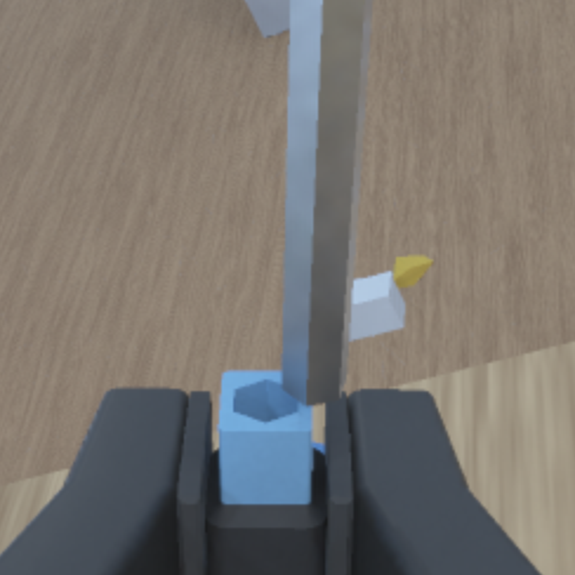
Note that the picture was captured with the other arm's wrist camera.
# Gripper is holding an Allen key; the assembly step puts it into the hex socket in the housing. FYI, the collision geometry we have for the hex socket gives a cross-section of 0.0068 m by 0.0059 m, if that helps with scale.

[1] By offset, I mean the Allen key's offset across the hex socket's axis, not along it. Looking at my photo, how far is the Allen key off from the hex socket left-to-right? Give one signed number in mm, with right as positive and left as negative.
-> +4.3 mm
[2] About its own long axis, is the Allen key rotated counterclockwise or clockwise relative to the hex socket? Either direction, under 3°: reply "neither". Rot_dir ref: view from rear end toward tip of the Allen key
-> clockwise
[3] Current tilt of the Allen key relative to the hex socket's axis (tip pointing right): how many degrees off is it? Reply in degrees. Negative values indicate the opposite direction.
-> -1.0
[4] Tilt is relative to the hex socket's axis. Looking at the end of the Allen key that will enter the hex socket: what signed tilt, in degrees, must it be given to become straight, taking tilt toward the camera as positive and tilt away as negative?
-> 9.9°
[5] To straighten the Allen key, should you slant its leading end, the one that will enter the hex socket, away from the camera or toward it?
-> toward
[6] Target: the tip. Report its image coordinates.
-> (314, 385)
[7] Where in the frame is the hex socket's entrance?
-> (266, 400)
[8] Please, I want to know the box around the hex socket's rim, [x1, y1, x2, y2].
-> [233, 380, 298, 421]
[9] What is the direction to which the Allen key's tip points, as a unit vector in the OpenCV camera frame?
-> [-0.01, 0.73, 0.68]
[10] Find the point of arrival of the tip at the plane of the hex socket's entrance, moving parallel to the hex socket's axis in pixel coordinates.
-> (313, 400)
